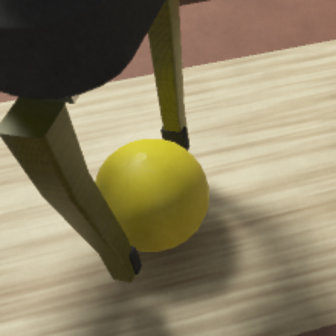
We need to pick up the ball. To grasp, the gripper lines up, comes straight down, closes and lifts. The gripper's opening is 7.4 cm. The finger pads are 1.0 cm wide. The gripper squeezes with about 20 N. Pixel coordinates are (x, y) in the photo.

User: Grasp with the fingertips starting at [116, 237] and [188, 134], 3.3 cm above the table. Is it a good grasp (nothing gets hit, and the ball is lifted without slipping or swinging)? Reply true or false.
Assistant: true
